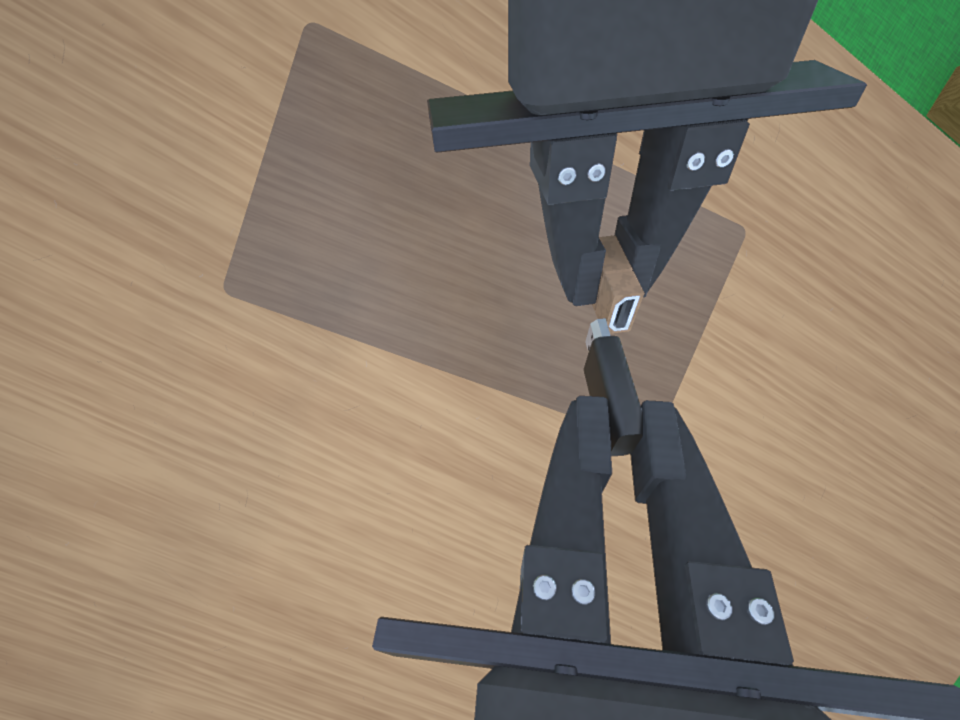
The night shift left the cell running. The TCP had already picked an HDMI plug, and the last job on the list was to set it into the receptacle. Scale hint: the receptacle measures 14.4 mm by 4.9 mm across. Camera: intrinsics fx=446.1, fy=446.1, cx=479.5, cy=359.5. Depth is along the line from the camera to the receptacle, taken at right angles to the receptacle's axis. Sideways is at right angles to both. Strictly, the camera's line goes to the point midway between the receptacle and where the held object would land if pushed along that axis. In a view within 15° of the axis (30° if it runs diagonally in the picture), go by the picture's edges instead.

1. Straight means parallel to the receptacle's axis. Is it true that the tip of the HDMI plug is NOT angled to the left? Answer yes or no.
yes

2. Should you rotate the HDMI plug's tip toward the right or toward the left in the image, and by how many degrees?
Toward the left, 4°

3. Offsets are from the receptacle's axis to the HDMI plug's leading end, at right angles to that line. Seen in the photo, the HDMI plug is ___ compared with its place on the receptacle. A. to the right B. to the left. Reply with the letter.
B

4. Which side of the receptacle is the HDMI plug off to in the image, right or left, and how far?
Left, 10.5 mm

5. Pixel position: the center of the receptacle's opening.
[622, 314]

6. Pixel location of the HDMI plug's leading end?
[594, 331]

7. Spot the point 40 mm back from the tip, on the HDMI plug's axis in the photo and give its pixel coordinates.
[624, 443]

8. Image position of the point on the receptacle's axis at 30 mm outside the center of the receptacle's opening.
[656, 389]

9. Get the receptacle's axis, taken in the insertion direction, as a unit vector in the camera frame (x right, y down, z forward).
[-0.14, -0.80, 0.58]

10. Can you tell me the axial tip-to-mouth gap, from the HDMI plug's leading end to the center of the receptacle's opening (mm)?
3.7 mm

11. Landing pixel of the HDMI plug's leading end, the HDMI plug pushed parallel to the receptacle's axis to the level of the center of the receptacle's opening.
[591, 323]
